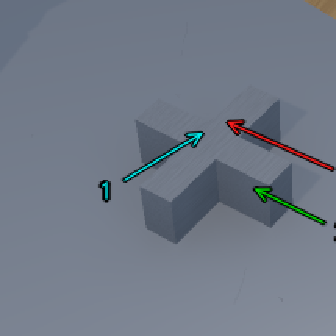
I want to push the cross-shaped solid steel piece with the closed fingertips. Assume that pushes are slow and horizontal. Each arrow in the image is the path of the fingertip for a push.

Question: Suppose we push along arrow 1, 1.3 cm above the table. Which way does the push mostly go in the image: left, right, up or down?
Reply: right

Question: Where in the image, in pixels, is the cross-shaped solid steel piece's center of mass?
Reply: (213, 162)

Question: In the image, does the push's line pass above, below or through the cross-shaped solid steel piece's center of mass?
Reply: Above it

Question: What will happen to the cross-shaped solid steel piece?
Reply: It slides, and turns clockwise by about 40° (seen from above).
